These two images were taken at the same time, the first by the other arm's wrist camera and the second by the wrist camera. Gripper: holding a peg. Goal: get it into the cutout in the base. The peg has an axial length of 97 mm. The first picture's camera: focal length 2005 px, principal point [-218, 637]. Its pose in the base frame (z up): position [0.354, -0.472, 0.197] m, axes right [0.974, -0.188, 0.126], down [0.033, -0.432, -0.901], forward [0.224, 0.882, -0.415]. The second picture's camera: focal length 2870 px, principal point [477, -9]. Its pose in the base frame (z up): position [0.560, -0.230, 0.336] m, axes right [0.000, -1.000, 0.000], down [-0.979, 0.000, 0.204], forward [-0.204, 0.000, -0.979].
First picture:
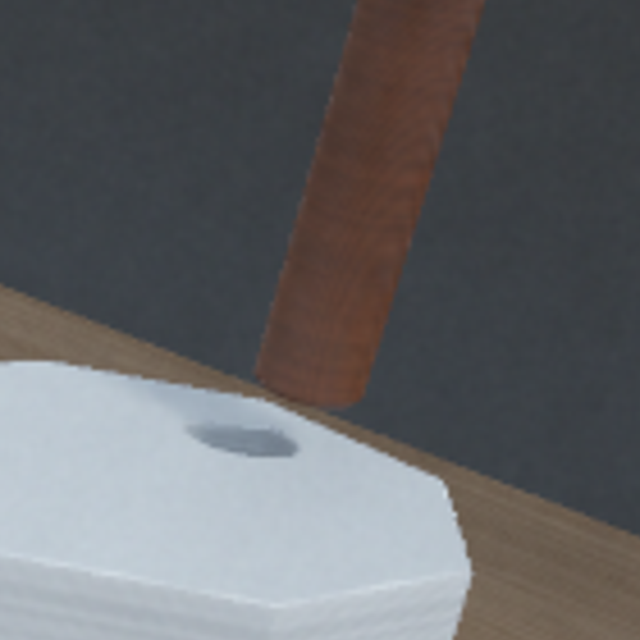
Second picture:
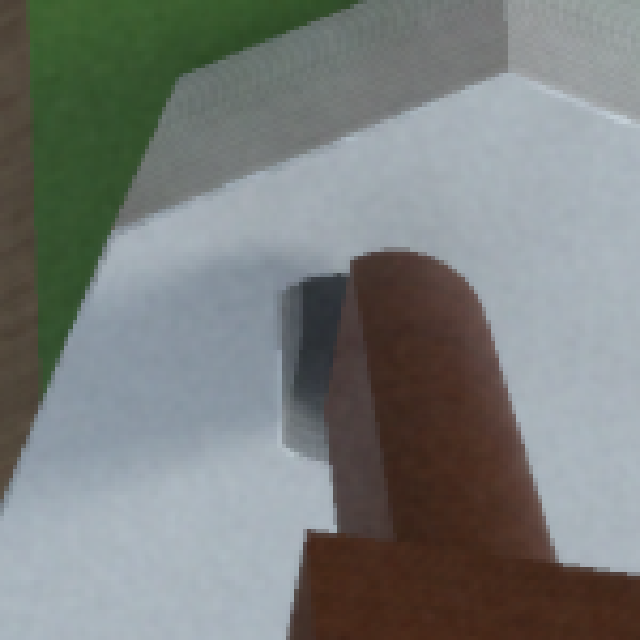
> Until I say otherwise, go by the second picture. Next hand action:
Swing the peg's back end 5 deg to the left, pivoting on its tip. Roll it 10 deg anticlockwise, as seen from its back end. Shift the peg 3.8 mm to the left and 6.2 mm away from the viewer. Then push it straight in.

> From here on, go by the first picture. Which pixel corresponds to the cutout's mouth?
[241, 437]

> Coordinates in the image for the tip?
[306, 389]

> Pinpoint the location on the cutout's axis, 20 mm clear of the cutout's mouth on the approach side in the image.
[273, 301]

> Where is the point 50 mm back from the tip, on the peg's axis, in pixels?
[412, 29]

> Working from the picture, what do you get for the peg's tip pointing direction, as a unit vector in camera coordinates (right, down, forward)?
[-0.14, 0.86, 0.49]

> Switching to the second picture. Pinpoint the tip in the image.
[391, 339]

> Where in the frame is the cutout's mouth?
[340, 370]

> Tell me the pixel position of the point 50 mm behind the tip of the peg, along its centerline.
[440, 600]

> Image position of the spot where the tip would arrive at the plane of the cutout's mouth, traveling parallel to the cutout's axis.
[394, 303]

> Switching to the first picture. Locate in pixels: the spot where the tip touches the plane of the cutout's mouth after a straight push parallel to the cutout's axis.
[291, 450]

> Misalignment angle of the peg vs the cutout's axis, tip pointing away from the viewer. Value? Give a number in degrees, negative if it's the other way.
+5

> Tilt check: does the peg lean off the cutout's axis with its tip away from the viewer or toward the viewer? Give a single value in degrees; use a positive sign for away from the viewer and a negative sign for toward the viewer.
+5
